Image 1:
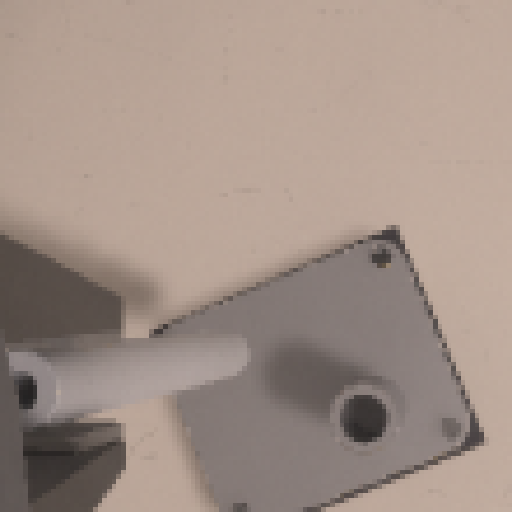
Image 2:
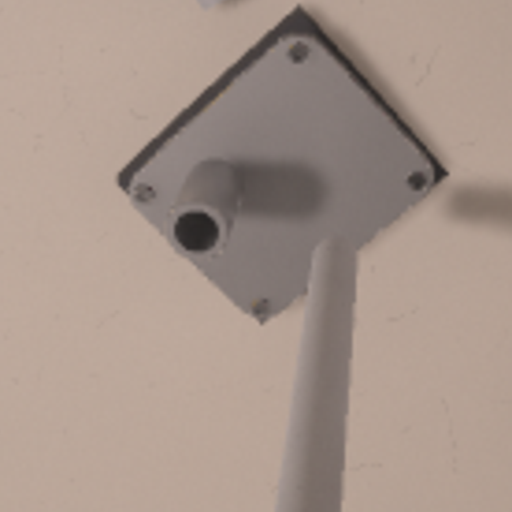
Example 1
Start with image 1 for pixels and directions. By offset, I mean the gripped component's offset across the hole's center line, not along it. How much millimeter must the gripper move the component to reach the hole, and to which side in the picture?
31.6 mm to the right

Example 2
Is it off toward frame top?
Yes
